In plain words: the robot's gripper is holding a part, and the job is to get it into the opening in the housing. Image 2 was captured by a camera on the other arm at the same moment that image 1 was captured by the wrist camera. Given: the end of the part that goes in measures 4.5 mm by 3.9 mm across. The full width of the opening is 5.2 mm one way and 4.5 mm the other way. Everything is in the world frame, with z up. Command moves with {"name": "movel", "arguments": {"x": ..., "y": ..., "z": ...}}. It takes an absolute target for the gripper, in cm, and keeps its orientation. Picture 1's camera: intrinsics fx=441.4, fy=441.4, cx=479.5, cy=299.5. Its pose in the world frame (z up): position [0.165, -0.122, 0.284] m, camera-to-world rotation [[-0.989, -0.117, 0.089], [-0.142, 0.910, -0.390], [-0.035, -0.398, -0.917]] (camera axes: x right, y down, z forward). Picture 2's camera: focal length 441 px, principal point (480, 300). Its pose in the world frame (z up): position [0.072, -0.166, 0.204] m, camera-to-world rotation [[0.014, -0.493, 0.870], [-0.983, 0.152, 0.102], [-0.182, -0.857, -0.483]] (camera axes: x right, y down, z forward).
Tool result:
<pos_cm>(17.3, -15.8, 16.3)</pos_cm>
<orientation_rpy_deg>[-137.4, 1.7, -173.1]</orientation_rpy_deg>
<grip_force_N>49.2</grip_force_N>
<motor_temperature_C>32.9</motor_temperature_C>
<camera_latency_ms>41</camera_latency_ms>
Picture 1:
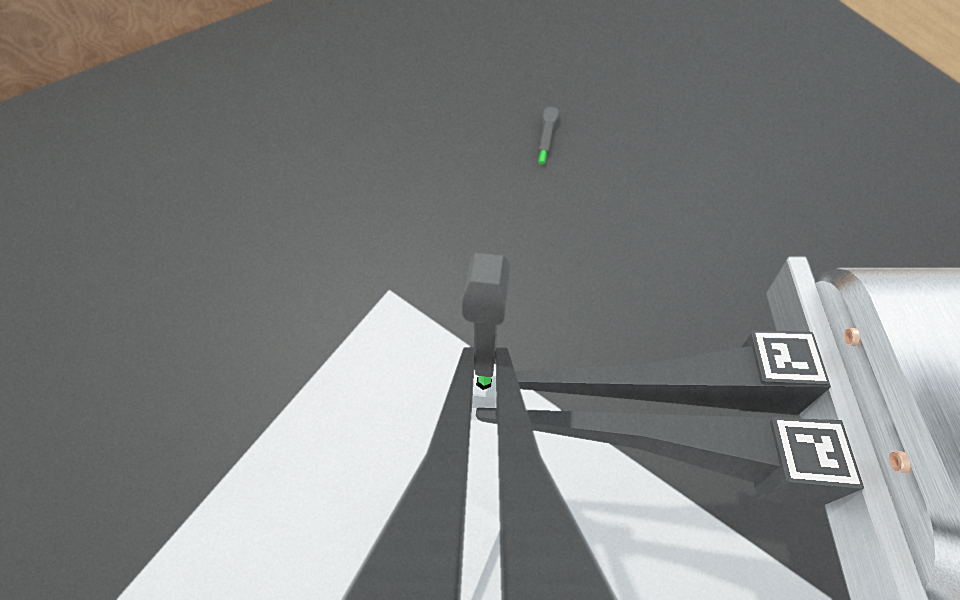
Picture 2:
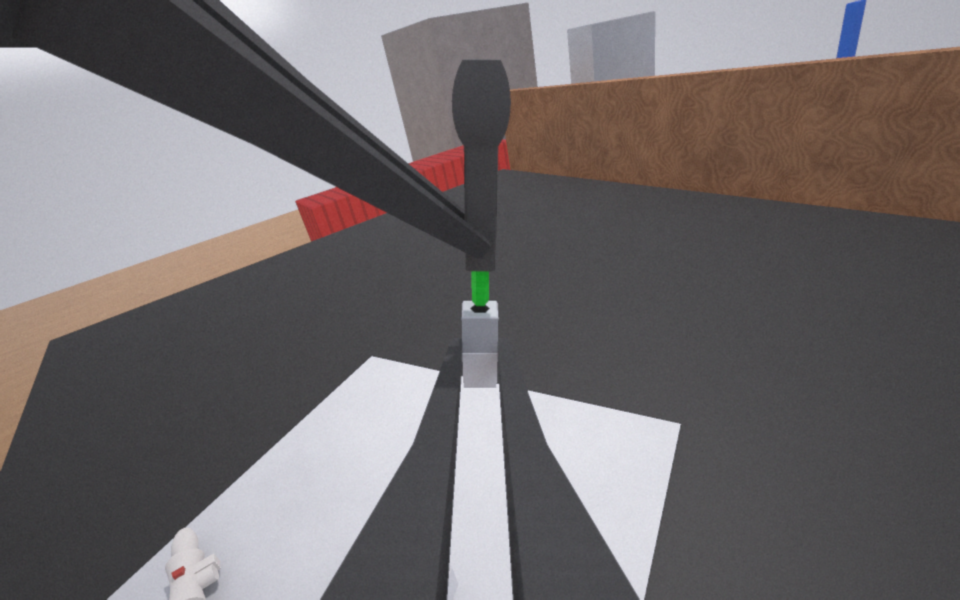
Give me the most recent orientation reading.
[-137.4, 1.7, -173.1]

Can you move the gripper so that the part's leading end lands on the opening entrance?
{"name": "movel", "arguments": {"x": 17.3, "y": -15.8, "z": 16.1}}
